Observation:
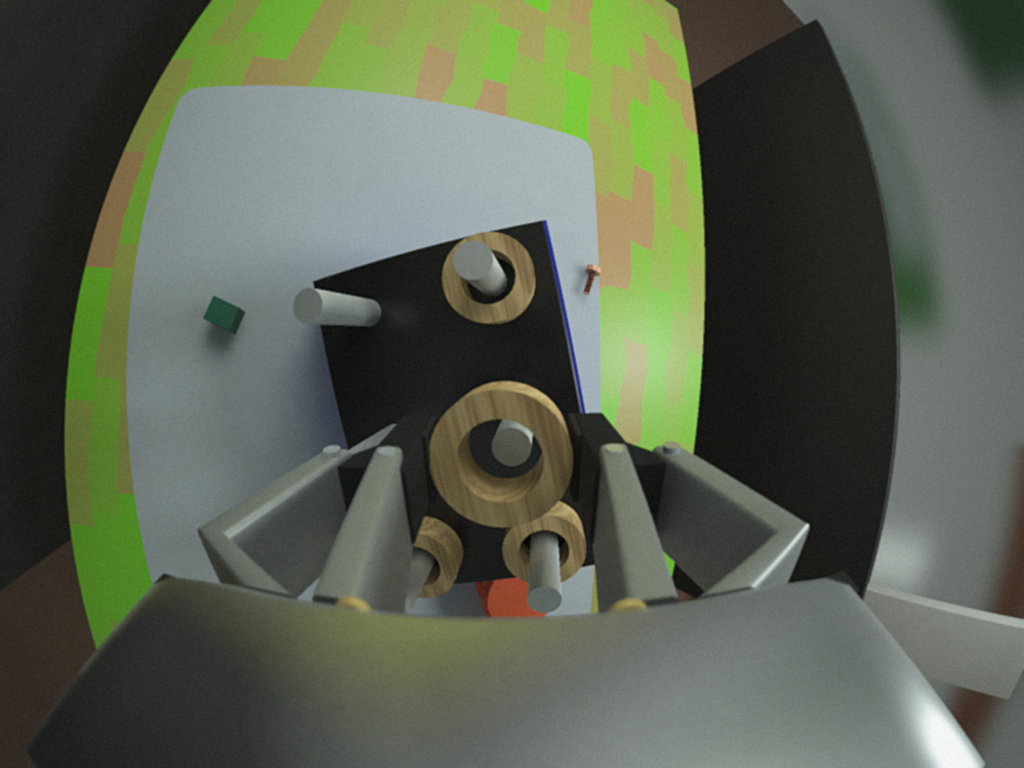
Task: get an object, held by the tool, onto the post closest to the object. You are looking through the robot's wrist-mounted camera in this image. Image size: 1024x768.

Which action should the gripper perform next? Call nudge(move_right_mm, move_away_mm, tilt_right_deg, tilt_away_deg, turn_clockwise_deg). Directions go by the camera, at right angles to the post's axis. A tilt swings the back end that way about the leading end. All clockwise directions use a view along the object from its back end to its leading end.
nudge(2.2, 3.1, 0, 0, 0)
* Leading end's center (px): (505, 443)
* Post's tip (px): (511, 447)
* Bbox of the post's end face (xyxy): [491, 427, 531, 465]
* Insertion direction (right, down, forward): [0.07, -0.11, 0.99]
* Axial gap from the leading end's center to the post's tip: 8.5 mm
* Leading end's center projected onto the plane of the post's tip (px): (507, 437)
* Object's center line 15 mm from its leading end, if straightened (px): (501, 456)
